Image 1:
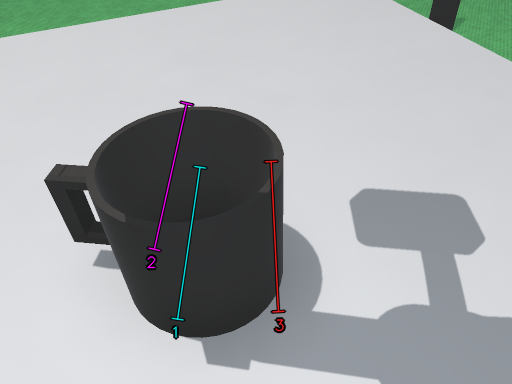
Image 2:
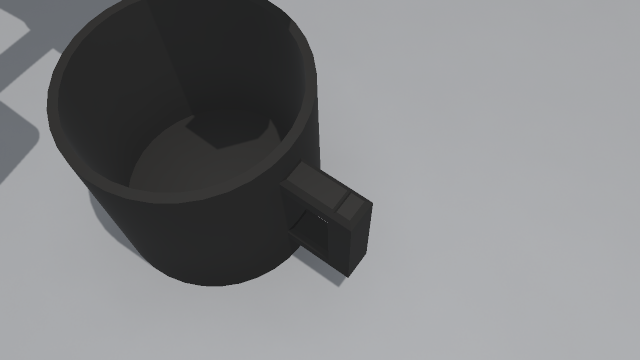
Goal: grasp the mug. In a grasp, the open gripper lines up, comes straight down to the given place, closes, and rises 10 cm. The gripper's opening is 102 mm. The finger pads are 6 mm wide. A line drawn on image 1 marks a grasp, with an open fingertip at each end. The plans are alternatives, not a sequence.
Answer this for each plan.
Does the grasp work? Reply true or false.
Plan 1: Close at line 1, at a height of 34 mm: true
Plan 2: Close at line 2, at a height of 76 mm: true
